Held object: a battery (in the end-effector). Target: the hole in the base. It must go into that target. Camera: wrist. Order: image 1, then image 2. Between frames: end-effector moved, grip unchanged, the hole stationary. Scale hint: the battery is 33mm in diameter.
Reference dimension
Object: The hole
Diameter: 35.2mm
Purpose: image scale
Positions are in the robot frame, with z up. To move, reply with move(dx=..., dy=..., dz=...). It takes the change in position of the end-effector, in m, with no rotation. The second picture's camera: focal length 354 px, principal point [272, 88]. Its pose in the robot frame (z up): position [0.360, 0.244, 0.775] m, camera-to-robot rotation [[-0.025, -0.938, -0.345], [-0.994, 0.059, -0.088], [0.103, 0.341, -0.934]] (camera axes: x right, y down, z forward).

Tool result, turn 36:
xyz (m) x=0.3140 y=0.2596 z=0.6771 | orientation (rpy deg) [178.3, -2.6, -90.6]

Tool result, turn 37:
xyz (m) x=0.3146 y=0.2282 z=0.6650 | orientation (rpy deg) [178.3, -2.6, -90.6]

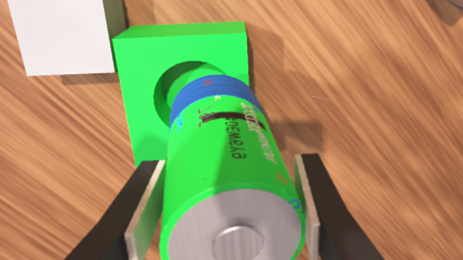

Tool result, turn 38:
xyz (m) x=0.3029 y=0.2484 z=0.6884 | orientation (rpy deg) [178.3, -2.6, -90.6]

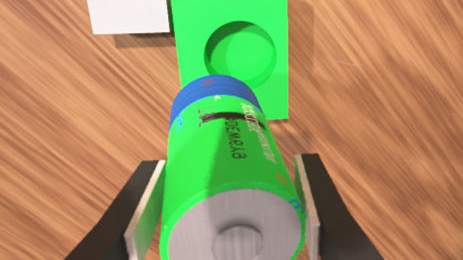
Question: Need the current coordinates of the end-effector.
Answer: x=0.3029 y=0.2484 z=0.6884
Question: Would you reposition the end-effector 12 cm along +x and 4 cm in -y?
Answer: move(dx=0.1200, dy=-0.0400, dz=0.0000)
